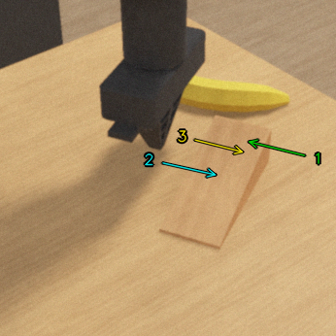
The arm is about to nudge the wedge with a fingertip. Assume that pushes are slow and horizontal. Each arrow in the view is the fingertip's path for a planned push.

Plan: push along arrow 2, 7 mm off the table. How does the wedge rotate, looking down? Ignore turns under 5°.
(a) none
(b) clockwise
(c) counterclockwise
a

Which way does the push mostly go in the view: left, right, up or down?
right

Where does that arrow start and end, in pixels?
From [162, 163] to [215, 174]
